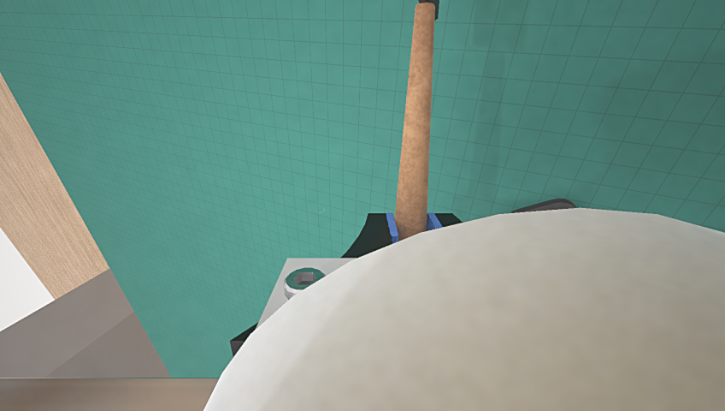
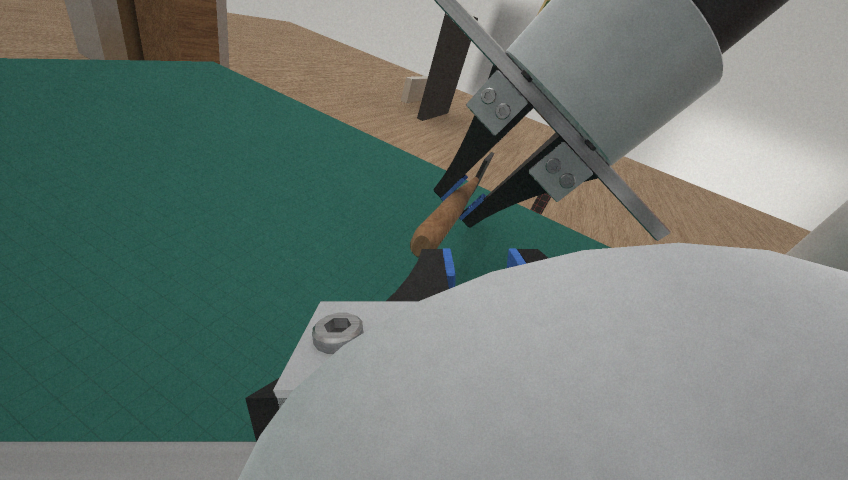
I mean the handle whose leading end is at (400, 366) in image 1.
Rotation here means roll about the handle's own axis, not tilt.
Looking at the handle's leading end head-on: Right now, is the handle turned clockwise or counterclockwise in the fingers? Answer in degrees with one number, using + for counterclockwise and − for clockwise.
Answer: 20
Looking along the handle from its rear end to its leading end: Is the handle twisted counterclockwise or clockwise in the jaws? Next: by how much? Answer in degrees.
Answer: clockwise, 20°
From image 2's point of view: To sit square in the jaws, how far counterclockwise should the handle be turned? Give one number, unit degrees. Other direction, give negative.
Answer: -20
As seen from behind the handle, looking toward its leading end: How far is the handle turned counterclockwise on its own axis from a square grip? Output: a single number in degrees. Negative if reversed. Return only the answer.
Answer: -20
